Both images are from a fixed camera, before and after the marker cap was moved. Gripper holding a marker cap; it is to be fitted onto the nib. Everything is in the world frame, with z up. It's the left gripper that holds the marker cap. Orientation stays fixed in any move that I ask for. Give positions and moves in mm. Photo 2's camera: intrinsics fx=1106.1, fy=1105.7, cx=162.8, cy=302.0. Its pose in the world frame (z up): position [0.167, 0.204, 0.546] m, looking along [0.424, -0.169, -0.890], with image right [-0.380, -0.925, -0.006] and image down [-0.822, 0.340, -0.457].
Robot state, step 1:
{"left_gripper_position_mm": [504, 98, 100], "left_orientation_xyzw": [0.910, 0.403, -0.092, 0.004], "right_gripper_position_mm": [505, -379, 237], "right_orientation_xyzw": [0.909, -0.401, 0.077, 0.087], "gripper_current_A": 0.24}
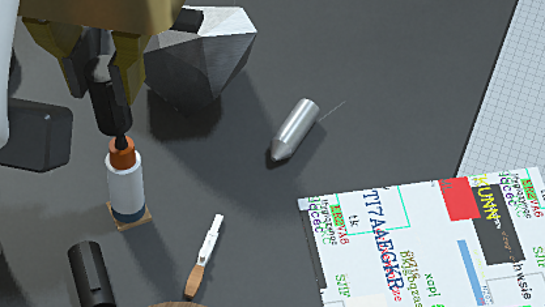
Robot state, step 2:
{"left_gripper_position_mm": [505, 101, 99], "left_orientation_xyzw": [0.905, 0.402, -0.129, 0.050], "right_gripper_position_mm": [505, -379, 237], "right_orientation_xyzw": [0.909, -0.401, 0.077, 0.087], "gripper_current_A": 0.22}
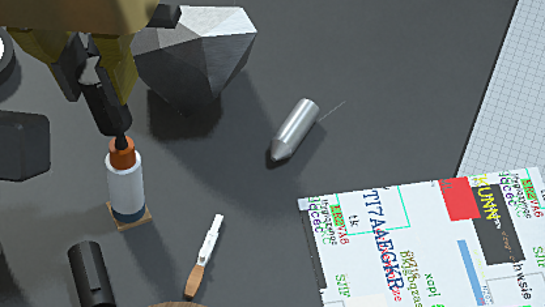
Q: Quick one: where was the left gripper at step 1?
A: [504, 98, 100]
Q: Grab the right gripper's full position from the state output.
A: [505, -379, 237]
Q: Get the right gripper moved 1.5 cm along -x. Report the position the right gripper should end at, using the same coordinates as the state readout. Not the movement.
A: [490, -379, 237]
